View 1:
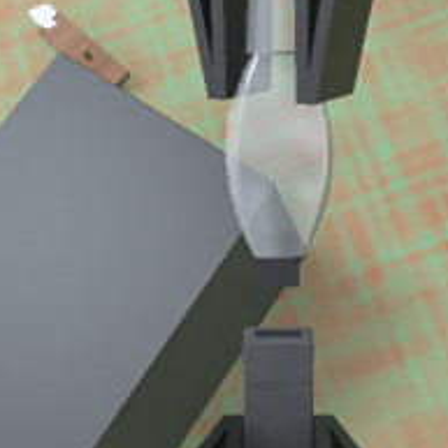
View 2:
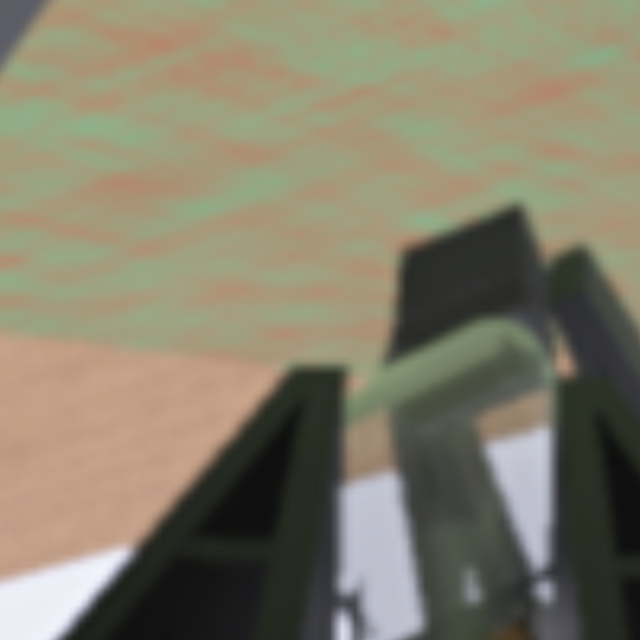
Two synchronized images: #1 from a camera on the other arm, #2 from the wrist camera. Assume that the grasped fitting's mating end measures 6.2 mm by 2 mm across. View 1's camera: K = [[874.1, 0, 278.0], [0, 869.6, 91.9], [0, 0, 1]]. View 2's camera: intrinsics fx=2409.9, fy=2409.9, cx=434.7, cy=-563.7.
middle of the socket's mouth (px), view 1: (278, 333)
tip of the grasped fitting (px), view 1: (278, 285)
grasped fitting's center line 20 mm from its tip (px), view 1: (278, 156)
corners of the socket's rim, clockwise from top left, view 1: (255, 330), (301, 330), (301, 337), (255, 337)
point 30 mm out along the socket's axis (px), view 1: (278, 134)
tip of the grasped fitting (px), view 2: (450, 344)
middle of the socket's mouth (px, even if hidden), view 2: (473, 371)
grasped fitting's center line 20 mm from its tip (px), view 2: (445, 472)
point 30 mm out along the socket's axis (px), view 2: (472, 573)
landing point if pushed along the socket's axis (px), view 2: (451, 312)
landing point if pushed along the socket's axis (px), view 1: (278, 323)
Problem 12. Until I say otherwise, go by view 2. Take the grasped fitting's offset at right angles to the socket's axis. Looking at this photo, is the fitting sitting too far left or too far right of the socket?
It's sitting too far left.
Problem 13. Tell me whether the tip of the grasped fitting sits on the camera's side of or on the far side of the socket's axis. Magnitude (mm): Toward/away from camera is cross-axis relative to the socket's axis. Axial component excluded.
3.9 mm to the camera's side
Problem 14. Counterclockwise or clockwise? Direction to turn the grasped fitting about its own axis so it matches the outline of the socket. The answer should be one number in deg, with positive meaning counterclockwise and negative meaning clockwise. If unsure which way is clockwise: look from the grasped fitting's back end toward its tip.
-4.7
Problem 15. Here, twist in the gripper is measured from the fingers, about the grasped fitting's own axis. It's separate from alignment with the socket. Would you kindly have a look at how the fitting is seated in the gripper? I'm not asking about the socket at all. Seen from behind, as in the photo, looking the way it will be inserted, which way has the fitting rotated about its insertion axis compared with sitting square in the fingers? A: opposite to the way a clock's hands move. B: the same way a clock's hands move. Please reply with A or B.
A
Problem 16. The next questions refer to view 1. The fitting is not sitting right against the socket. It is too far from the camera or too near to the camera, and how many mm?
Too far from the camera, by 4.2 mm.
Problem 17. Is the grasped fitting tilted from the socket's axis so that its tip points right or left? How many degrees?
0.0 deg
